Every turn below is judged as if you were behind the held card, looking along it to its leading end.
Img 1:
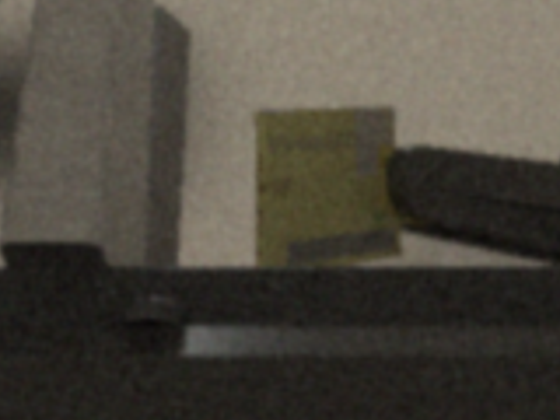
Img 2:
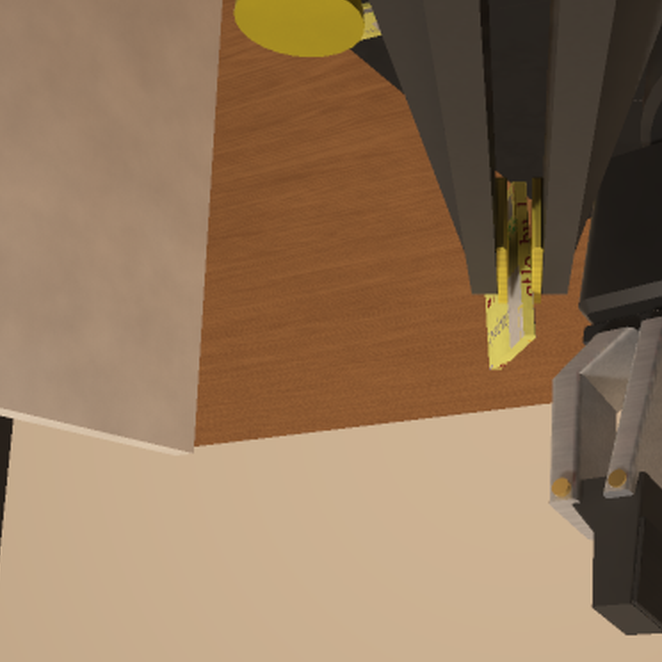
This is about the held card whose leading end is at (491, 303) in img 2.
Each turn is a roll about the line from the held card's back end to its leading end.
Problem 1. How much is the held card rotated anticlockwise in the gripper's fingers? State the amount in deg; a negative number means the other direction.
+4
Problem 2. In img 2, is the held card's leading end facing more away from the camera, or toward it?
Away
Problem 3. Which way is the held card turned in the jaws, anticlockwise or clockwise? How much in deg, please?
4° anticlockwise
